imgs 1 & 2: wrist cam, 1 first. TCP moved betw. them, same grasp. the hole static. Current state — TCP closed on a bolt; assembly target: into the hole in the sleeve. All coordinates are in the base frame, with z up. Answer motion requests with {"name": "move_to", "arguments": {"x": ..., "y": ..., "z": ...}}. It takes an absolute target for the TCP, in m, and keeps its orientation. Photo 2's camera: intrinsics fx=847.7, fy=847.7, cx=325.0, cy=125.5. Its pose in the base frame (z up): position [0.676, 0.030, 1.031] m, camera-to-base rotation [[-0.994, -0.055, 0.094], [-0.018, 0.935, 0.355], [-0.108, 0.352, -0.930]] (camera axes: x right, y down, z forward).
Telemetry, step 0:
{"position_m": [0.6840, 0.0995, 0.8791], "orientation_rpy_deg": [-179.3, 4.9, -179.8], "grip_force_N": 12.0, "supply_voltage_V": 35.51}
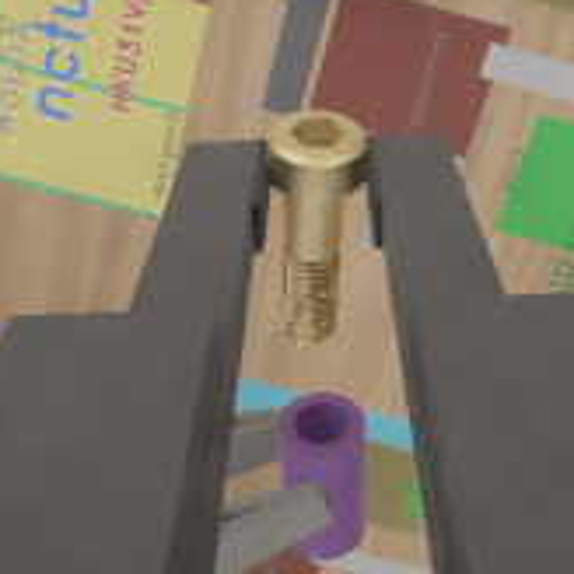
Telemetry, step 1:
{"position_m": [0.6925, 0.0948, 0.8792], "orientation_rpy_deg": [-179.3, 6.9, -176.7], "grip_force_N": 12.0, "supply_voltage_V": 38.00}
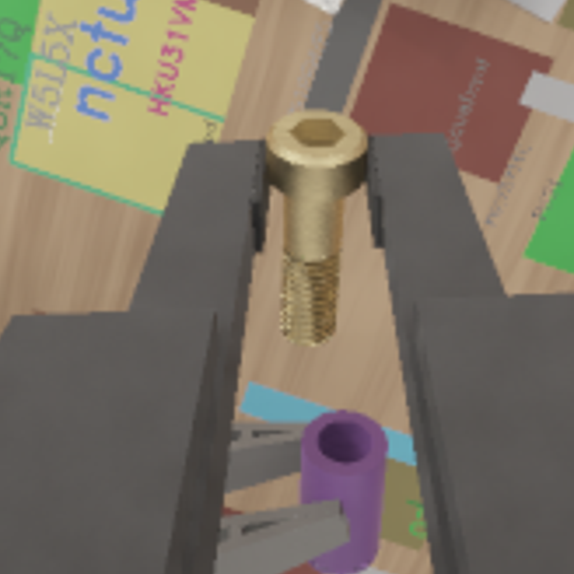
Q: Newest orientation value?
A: [-179.3, 6.9, -176.7]

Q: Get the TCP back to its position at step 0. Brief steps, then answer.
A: Now at [0.6925, 0.0948, 0.8792]
Move by [-0.0085, 0.0047, -0.0001]
x: 0.6925 - 0.0085 = 0.6840
y: 0.0948 + 0.0047 = 0.0995
z: 0.8792 - 0.0001 = 0.8791
So: {"name": "move_to", "arguments": {"x": 0.6840, "y": 0.0995, "z": 0.8791}}
